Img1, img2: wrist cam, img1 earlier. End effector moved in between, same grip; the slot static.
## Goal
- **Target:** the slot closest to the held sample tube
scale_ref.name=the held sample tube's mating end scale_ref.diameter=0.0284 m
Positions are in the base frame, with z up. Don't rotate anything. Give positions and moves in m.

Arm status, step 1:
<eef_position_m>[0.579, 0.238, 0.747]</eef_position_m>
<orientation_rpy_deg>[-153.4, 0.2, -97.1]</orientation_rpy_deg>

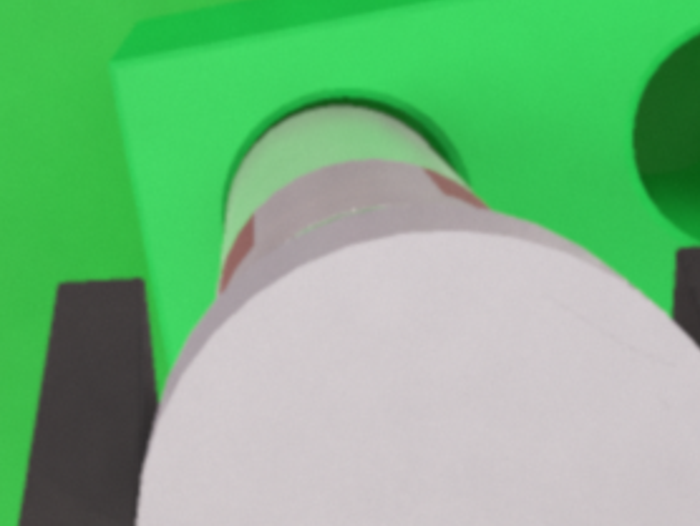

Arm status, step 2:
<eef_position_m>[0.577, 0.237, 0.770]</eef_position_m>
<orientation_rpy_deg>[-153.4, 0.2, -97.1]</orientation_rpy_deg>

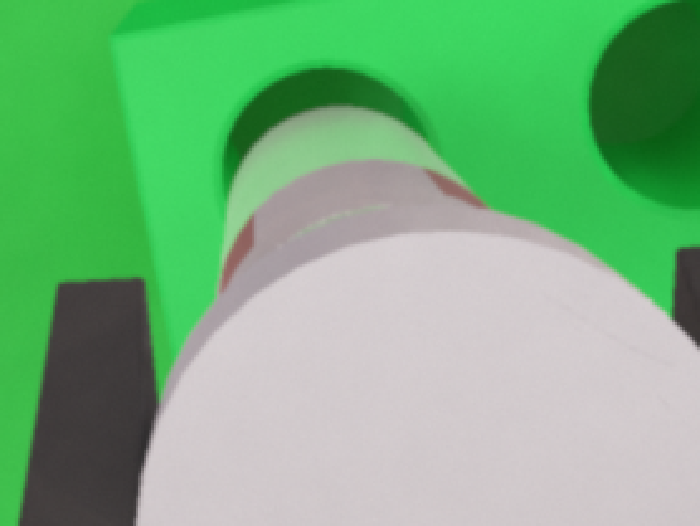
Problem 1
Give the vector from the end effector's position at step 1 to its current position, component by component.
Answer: [-0.002, -0.001, 0.023]
